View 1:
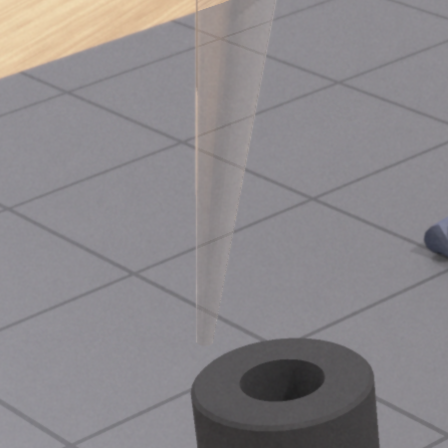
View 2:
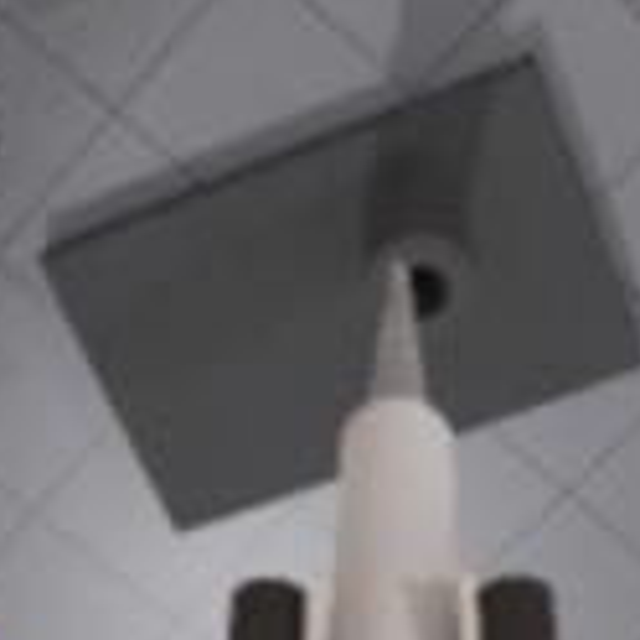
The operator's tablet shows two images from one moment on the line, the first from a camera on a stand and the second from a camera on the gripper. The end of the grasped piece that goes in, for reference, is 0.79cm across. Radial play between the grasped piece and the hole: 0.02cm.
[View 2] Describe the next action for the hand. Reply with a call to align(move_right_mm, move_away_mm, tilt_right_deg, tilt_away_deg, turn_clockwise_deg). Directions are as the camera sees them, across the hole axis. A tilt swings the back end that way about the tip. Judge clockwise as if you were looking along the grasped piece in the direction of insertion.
align(3.0, 6.5, 1, -11, 0)
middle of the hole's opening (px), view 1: [282, 380]
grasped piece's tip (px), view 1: [204, 341]
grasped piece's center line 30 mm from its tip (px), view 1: [230, 51]
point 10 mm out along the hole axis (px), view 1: [273, 288]
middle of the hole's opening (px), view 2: [420, 292]
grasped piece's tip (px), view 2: [399, 264]
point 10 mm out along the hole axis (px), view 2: [421, 317]
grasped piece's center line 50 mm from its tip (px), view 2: [396, 487]
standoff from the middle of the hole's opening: 6.0 mm
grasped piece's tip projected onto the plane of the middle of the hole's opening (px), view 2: [399, 250]
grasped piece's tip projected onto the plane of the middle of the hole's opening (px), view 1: [210, 396]
